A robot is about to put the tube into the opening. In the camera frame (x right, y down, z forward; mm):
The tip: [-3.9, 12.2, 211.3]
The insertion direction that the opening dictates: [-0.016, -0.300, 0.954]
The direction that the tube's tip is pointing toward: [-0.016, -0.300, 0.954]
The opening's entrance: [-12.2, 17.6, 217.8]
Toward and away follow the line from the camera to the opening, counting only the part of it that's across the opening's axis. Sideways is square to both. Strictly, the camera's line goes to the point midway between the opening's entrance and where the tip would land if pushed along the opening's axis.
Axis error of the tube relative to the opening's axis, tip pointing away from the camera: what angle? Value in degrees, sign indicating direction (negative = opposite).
0
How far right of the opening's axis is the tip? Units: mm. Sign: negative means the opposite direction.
7.8
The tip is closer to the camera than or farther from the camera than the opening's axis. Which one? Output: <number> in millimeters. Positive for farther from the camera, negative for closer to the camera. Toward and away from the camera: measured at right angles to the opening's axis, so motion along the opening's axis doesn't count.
-7.7
